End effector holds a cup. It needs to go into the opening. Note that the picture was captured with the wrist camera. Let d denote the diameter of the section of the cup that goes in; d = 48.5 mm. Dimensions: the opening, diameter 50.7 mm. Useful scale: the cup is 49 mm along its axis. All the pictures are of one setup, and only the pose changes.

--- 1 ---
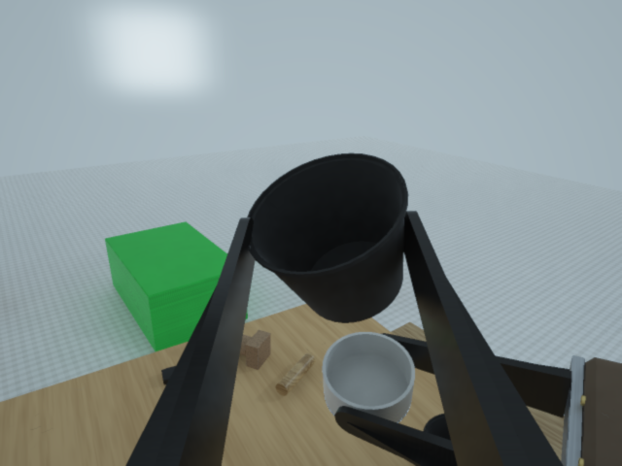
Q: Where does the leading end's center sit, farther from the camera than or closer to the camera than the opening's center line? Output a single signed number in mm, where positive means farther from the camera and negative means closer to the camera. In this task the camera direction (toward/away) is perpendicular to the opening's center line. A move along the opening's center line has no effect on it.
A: -6.1
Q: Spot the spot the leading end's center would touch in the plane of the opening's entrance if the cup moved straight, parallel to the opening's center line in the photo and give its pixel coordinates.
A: (352, 374)
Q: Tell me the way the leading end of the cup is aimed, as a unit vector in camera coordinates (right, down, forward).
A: [0.32, 0.67, 0.67]
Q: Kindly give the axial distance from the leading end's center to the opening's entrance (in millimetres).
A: 74.6 mm

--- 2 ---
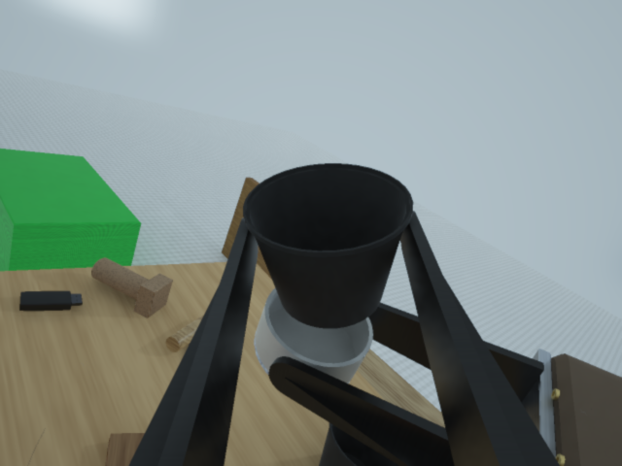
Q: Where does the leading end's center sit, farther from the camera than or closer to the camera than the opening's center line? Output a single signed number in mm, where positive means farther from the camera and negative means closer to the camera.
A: 5.2
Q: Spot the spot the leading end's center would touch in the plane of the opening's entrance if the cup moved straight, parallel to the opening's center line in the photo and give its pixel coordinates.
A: (321, 310)
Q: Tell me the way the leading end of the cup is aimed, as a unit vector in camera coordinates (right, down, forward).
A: [0.06, 0.81, 0.58]
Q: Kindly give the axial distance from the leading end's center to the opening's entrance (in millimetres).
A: 14.9 mm

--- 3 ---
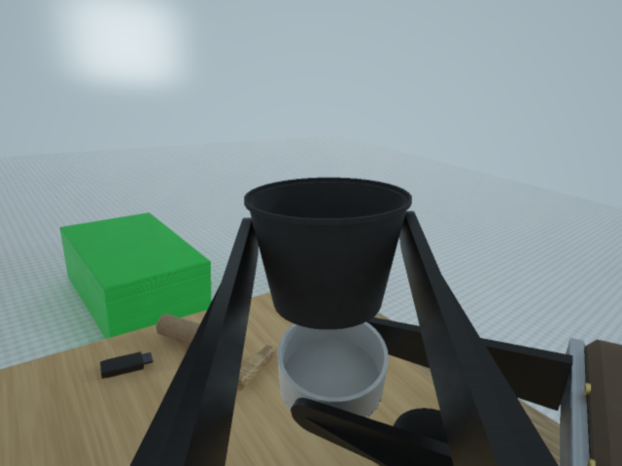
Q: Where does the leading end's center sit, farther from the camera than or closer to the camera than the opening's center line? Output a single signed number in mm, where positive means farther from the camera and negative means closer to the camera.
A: 1.4
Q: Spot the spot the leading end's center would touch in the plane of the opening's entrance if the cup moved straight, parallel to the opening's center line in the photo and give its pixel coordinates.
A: (325, 348)
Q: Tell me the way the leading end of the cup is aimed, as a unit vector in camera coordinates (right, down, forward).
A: [0.01, 0.94, 0.34]
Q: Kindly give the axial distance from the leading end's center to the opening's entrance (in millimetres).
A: 33.7 mm

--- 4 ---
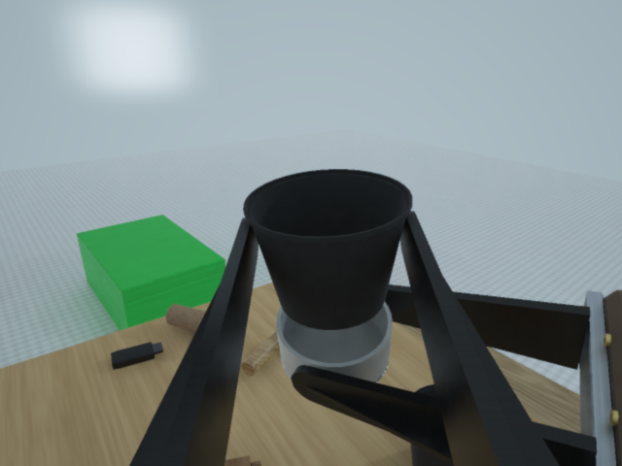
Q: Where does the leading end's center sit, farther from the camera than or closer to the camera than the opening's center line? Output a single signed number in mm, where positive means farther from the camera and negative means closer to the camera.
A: 3.8
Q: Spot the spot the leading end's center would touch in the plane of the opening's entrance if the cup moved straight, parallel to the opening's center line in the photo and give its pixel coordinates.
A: (332, 312)
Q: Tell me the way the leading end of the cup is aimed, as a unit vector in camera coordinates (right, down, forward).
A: [0.07, 0.88, 0.47]
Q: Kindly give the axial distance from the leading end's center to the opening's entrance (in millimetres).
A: 11.8 mm

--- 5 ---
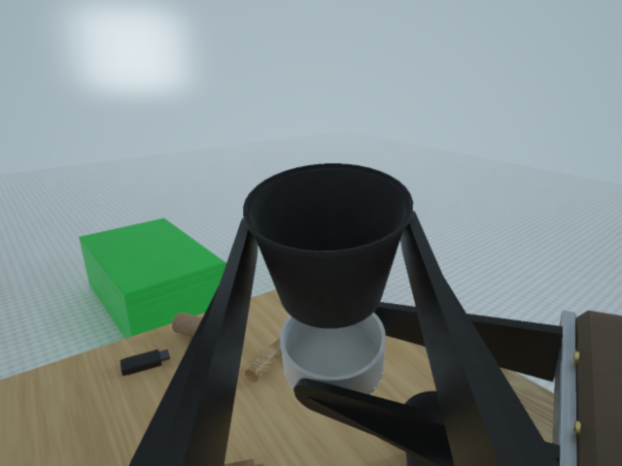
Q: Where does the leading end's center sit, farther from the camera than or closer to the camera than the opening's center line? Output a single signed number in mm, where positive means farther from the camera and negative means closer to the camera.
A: 0.0
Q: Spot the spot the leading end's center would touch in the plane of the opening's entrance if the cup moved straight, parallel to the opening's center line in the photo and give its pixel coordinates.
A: (332, 334)
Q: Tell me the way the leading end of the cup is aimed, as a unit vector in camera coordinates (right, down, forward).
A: [0.06, 0.81, 0.58]
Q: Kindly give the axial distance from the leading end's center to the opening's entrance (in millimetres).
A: 31.8 mm

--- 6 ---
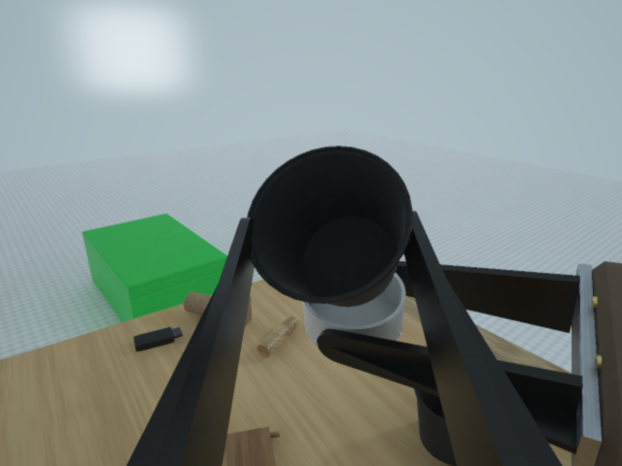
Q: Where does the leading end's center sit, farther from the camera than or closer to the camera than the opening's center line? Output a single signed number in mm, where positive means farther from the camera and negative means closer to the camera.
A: -0.2
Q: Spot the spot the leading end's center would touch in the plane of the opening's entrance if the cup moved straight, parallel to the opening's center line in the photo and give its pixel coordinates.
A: (348, 289)
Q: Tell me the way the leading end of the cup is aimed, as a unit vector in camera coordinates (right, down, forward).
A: [0.27, 0.39, 0.88]
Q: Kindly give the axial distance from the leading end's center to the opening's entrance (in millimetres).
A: 21.0 mm

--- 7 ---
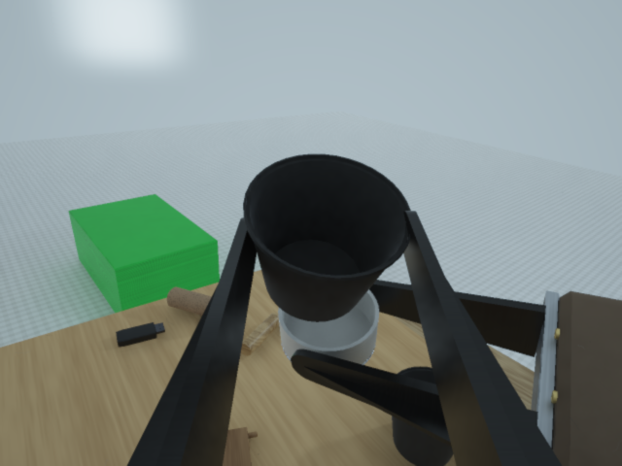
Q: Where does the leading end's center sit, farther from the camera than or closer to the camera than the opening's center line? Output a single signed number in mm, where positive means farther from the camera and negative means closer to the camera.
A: -5.3
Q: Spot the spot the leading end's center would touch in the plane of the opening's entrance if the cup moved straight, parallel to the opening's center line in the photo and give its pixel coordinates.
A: (315, 316)
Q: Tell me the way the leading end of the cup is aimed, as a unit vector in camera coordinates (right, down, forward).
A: [-0.12, 0.65, 0.75]
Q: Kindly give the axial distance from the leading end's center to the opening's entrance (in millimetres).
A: 28.7 mm

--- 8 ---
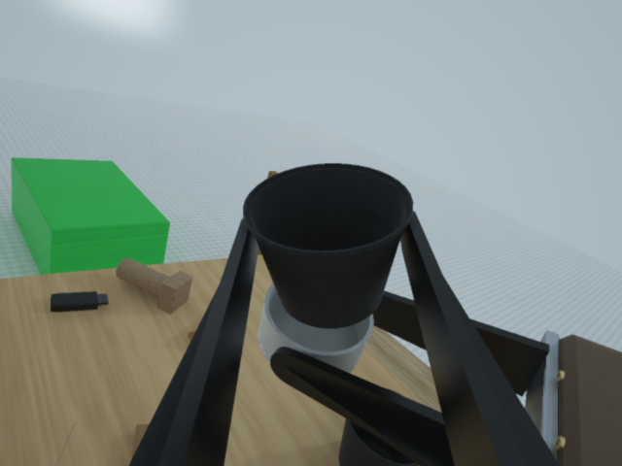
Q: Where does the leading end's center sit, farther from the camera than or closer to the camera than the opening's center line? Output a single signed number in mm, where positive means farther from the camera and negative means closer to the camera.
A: 1.4
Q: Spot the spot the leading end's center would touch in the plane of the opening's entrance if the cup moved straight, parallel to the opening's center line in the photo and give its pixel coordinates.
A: (324, 307)
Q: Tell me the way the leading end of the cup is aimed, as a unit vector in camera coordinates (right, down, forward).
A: [0.06, 0.81, 0.58]
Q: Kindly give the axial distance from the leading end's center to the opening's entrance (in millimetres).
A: 12.9 mm
